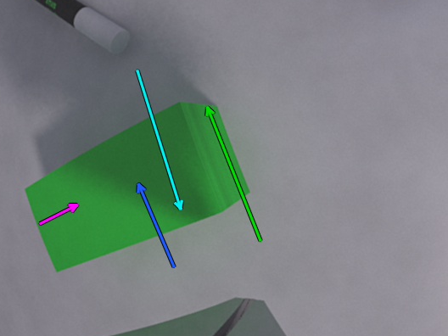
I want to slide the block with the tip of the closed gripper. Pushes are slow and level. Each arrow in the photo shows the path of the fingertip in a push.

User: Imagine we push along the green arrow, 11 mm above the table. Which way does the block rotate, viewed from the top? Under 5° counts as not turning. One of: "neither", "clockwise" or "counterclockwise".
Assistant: counterclockwise

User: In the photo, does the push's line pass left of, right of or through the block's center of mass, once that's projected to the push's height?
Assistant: Right of it

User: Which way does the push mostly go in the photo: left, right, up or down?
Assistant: up

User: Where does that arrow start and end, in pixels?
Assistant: From (260, 240) to (207, 107)
